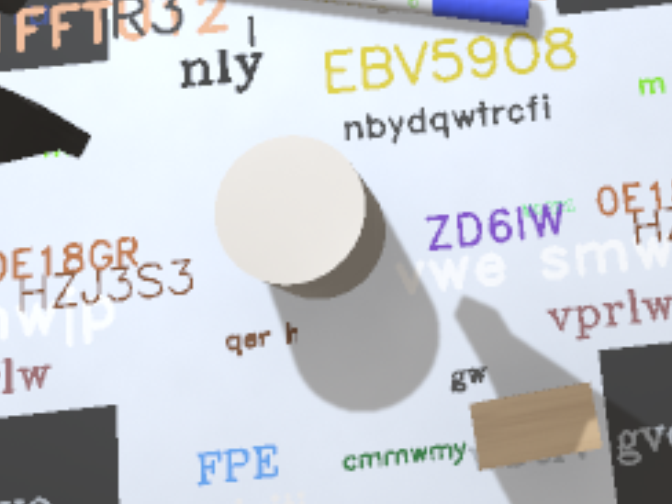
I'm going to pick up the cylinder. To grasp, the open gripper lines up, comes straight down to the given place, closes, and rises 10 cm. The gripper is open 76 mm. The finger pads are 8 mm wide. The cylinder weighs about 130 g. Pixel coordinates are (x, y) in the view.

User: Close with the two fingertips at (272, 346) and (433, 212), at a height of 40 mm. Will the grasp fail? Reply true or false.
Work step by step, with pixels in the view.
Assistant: Way in: clear.
The fingers overlap it by 26 mm from their tips.
They meet a corner or a slope.
That's too steep for friction to hold.
Answer: true
